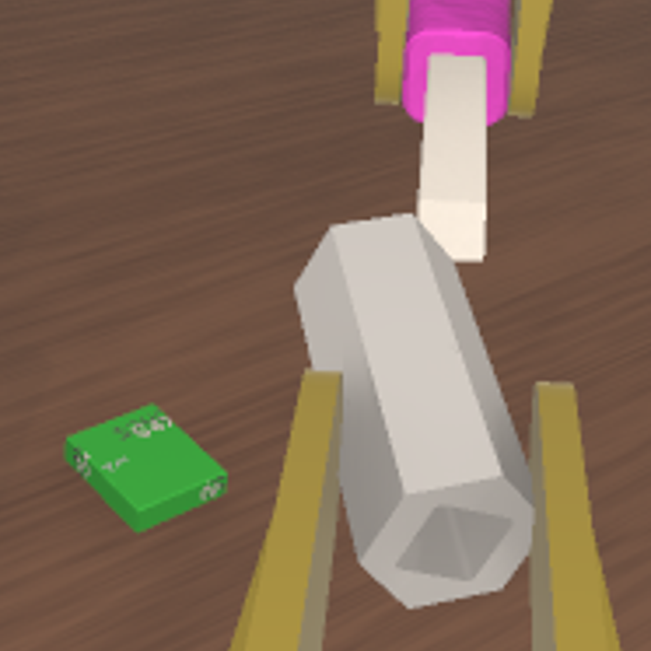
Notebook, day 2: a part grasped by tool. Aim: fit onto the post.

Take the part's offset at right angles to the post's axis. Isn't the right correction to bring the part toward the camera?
No
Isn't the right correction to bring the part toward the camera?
No
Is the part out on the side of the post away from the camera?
No
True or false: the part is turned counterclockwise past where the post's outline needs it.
False
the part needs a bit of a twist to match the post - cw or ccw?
ccw
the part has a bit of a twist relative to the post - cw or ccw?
cw
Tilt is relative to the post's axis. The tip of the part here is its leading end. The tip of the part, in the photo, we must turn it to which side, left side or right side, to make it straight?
right
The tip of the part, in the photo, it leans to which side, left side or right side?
left
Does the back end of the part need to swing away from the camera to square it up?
No
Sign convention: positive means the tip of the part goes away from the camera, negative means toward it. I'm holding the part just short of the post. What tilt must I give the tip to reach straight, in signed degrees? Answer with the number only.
8
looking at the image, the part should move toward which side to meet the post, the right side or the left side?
the right side
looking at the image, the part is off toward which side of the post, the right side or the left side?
the left side
